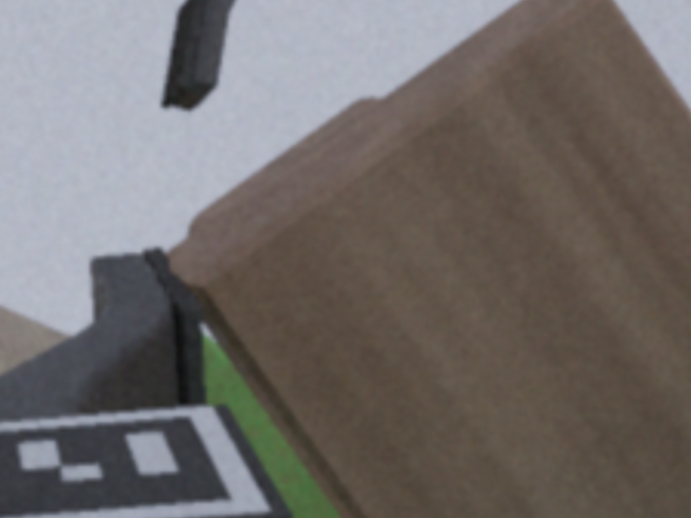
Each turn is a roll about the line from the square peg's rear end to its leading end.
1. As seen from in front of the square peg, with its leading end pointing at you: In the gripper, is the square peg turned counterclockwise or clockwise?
clockwise
